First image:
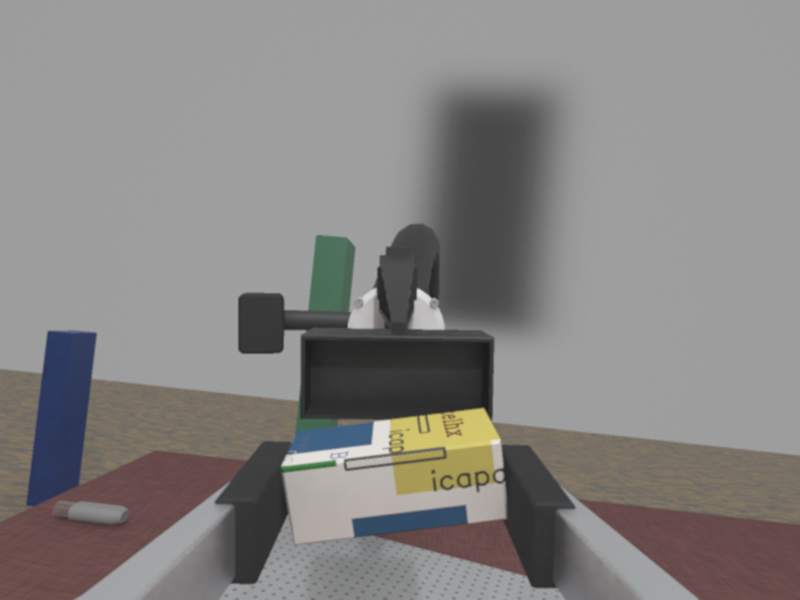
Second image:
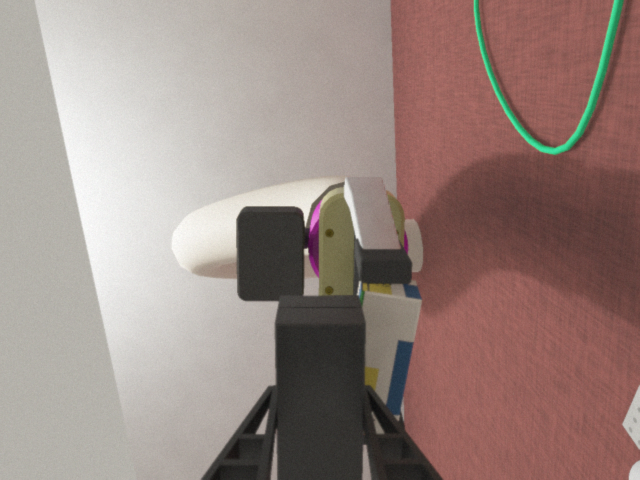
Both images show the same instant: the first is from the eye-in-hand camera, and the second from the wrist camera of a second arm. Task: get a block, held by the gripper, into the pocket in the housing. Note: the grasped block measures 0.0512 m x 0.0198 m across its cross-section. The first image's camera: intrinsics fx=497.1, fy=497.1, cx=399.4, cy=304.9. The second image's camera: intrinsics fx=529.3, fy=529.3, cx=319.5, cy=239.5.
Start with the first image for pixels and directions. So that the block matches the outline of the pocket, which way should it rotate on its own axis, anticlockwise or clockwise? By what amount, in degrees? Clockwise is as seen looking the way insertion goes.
clockwise, 8°
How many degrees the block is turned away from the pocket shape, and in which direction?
8° counterclockwise
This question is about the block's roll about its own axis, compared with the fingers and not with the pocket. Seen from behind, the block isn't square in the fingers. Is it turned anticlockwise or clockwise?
anticlockwise
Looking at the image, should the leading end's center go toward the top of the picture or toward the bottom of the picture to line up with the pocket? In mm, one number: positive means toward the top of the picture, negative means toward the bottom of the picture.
20
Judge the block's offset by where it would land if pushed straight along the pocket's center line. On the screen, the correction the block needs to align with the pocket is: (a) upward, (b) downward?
(a) upward
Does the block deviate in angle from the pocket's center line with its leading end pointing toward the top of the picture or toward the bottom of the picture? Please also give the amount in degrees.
up, 5°
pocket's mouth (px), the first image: (397, 378)
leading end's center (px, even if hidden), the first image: (395, 452)
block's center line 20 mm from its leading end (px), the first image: (395, 488)
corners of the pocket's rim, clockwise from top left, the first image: (304, 339), (490, 342), (488, 417), (304, 414)
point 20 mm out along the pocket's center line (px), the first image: (397, 393)
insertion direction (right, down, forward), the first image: [-0.01, -0.04, 1.00]
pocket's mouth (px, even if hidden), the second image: (319, 377)
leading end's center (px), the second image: (378, 368)
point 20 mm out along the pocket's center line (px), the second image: (318, 351)
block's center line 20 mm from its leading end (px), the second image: (376, 343)
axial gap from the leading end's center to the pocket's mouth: 6 mm
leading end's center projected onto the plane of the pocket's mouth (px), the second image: (380, 376)
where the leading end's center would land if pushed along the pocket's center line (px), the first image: (395, 446)
